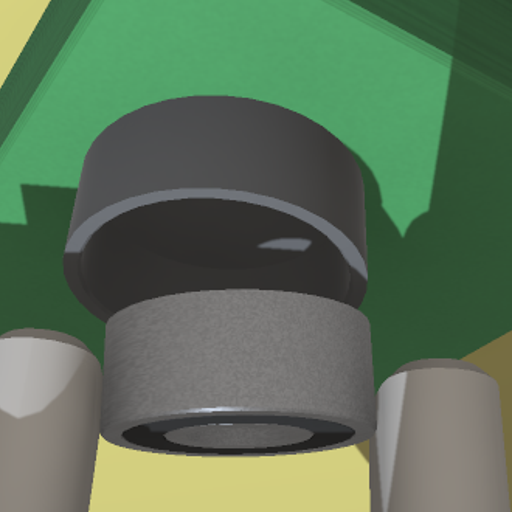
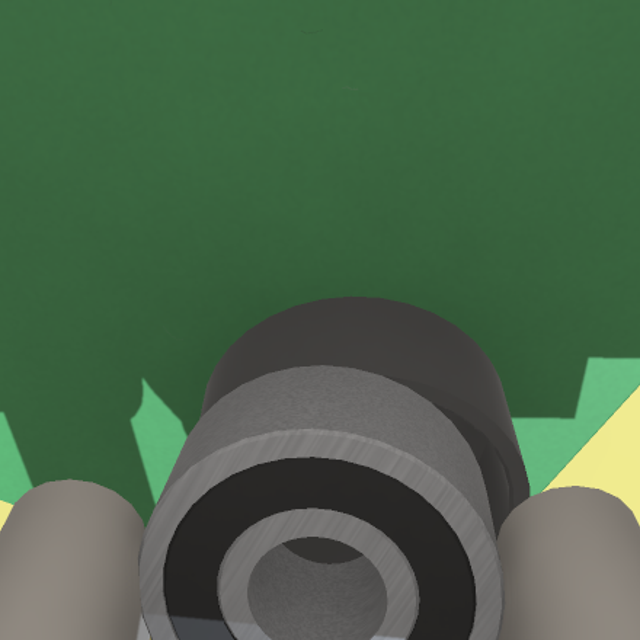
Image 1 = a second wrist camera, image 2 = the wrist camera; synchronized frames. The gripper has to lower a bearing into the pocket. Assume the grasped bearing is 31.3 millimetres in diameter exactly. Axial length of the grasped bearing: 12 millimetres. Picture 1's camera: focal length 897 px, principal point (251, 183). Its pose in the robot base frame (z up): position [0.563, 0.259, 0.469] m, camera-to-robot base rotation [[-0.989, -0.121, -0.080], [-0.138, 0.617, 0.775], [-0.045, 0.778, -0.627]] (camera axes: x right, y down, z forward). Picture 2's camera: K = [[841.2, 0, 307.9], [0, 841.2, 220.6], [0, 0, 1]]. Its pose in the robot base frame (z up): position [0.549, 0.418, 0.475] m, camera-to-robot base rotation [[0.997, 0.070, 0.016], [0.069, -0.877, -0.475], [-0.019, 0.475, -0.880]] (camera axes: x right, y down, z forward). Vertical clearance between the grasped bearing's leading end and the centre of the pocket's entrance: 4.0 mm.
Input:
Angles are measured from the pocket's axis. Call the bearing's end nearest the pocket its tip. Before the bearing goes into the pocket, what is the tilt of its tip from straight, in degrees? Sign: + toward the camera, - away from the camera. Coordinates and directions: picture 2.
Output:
-13.7°
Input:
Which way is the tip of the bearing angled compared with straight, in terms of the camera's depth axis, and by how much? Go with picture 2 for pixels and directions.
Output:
Away from the camera, 13.7°
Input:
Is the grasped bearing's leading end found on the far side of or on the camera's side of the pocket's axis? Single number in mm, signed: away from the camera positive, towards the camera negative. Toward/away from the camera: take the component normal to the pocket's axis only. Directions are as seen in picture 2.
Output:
-4.2
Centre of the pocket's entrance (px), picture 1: (215, 282)
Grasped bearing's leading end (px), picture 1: (238, 330)
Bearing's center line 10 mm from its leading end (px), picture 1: (238, 415)
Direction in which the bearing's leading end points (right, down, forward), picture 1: [-0.01, -0.91, 0.42]
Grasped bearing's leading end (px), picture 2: (327, 512)
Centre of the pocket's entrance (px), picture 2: (357, 510)
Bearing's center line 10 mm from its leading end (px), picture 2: (319, 579)
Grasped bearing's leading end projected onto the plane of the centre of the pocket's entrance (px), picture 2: (327, 481)
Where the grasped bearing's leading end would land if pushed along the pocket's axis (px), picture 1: (239, 302)
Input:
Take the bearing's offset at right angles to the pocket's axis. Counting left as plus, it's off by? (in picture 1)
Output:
-3.1 mm
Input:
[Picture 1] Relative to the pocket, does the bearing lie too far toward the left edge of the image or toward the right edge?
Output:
It lies too far toward the right edge.
